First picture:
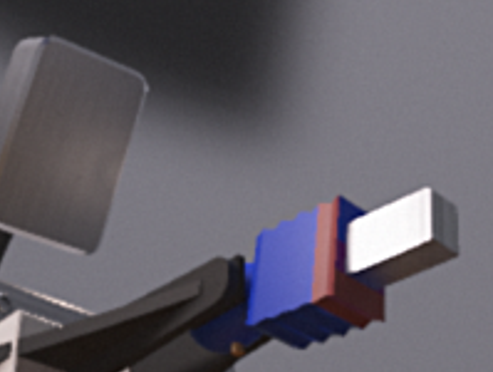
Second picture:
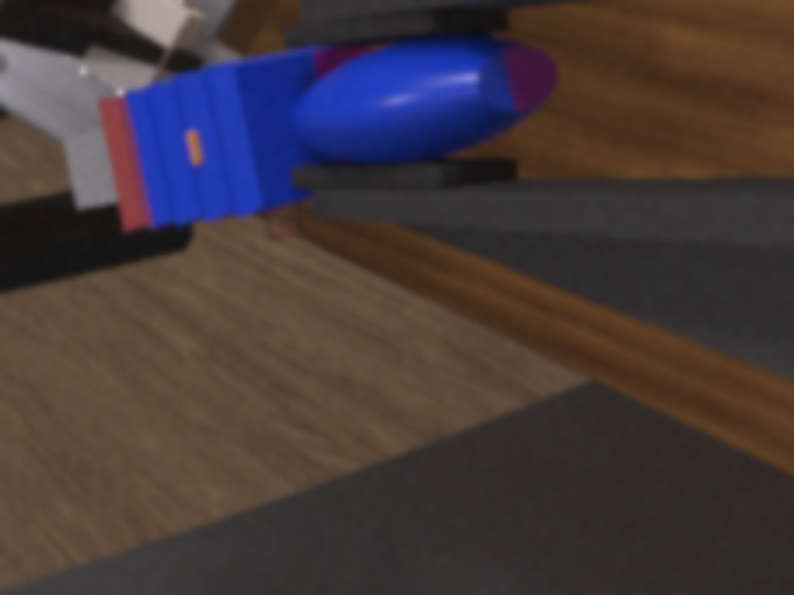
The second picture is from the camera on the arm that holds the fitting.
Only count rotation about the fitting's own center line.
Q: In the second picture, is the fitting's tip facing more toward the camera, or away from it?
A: away

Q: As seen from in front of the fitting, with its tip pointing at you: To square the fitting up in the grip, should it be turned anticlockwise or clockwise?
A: anticlockwise
